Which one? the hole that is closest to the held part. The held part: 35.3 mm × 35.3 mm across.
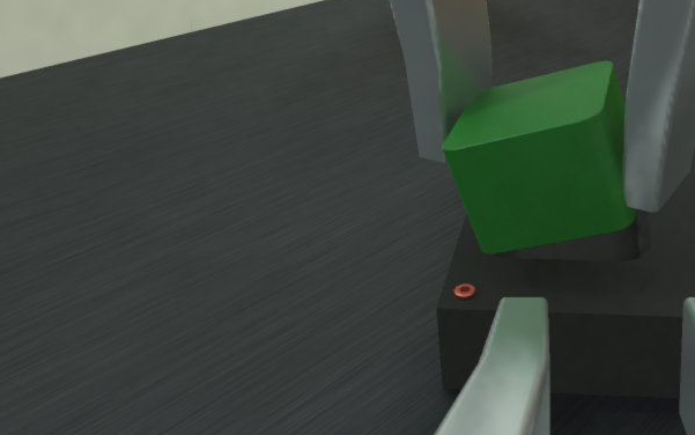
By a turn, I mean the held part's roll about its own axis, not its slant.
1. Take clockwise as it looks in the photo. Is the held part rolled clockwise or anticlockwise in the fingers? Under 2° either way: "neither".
Anticlockwise
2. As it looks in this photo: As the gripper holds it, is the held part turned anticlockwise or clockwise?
Anticlockwise
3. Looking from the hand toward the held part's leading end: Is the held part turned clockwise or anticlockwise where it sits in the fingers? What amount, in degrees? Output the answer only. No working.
20° anticlockwise
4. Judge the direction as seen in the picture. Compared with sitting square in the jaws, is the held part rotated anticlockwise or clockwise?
Anticlockwise
